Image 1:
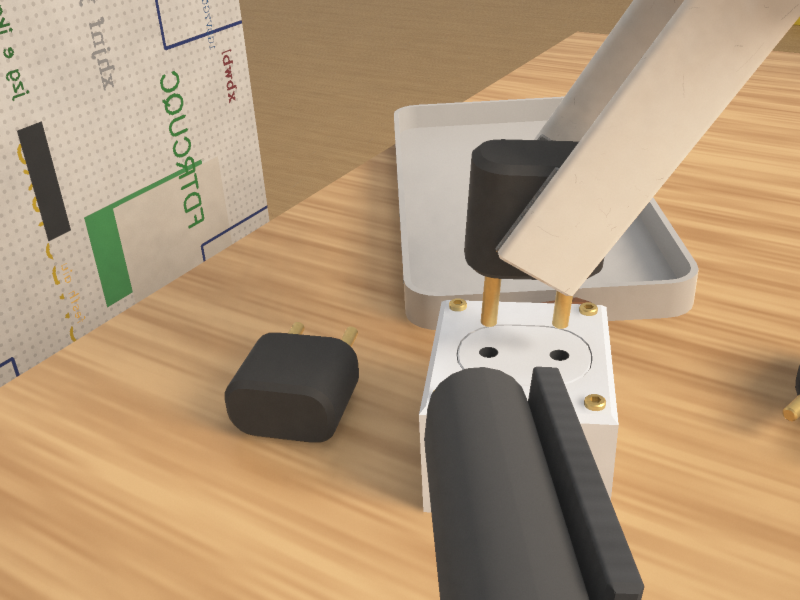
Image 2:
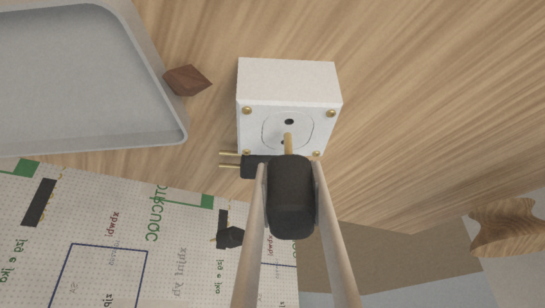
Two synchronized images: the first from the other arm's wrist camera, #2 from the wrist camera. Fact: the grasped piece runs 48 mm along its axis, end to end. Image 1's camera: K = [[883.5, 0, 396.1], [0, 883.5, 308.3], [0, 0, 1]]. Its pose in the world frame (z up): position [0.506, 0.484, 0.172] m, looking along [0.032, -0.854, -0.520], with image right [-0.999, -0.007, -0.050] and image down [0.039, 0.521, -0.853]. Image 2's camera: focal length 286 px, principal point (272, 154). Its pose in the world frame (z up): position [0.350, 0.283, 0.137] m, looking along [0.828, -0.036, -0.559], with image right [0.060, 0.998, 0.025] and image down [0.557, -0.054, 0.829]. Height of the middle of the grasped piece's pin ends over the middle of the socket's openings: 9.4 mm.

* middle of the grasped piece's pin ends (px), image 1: (524, 324)
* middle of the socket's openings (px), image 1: (523, 353)
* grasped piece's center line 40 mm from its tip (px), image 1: (541, 184)
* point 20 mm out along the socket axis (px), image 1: (525, 290)
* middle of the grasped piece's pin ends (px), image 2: (288, 145)
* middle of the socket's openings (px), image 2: (287, 132)
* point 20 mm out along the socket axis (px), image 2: (289, 161)
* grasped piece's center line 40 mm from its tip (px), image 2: (291, 210)
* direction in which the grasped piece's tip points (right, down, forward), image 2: [0.00, -0.78, 0.62]
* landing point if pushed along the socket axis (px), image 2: (287, 132)
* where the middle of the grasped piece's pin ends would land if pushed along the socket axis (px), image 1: (523, 353)
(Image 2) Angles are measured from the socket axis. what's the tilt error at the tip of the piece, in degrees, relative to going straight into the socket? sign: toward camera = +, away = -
-5°
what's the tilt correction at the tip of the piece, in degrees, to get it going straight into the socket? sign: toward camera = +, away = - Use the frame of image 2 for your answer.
+5°
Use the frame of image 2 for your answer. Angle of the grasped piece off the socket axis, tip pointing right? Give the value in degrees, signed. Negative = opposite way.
1
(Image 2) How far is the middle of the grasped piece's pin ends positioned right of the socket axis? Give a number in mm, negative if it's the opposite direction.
0.1
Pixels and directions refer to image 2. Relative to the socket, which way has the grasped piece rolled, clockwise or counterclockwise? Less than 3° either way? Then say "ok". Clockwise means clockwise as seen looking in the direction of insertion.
counterclockwise
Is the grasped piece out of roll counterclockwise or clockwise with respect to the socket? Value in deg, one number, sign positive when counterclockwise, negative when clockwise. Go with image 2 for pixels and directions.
9
